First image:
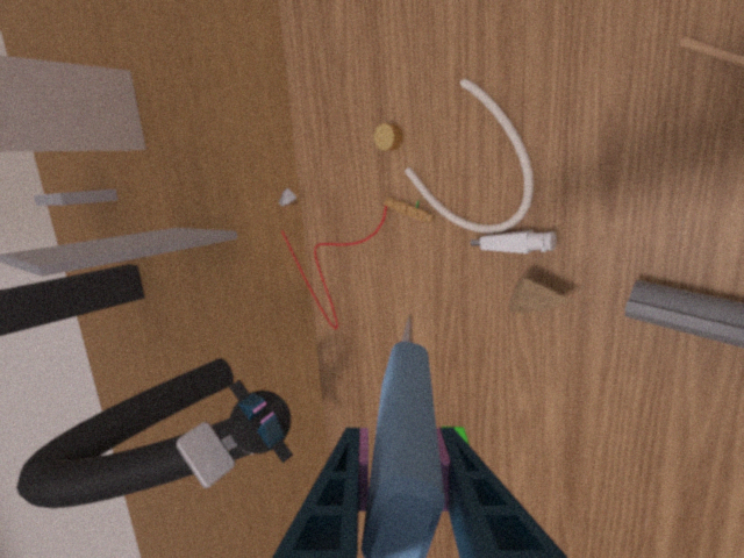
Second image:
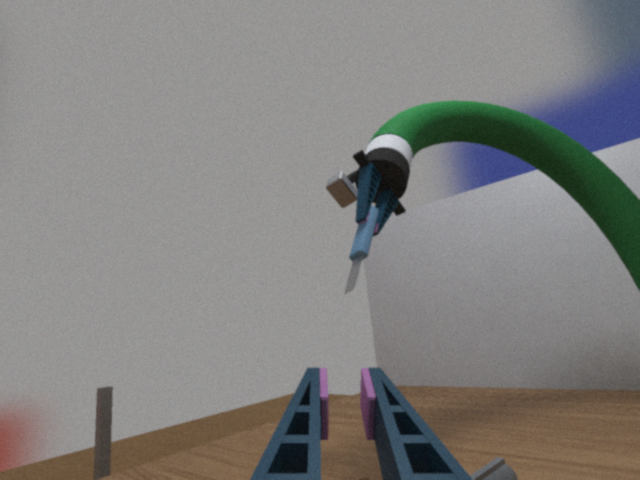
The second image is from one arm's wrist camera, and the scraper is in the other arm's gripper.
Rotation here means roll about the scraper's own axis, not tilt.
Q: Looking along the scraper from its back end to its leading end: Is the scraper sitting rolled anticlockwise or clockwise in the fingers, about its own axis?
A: Clockwise

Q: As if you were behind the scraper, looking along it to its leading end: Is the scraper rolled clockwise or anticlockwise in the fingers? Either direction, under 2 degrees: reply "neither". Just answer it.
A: Clockwise
